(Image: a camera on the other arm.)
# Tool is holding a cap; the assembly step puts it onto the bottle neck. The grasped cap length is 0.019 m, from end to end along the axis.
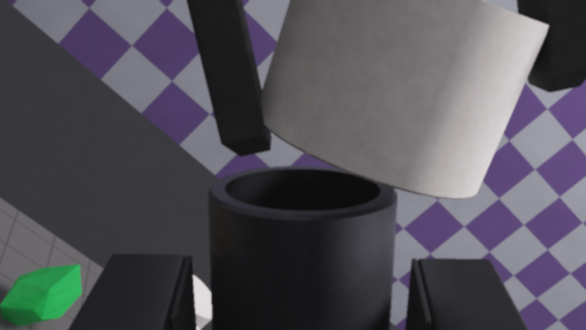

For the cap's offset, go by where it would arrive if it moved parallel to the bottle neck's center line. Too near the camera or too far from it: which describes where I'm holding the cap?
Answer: Too near the camera.
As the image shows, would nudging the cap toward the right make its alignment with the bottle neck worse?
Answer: Yes
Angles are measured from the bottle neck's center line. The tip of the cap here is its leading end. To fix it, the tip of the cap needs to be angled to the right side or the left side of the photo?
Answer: It needs to be angled to the right side.
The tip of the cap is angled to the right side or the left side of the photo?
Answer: It is angled to the left side.
